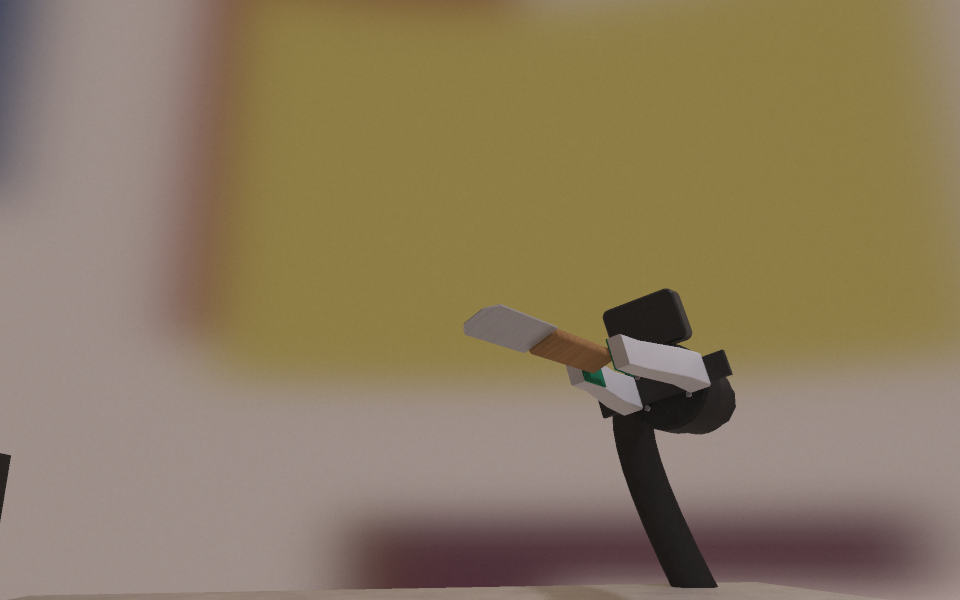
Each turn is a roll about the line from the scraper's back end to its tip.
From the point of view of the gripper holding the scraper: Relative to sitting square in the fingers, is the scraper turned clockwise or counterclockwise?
Clockwise
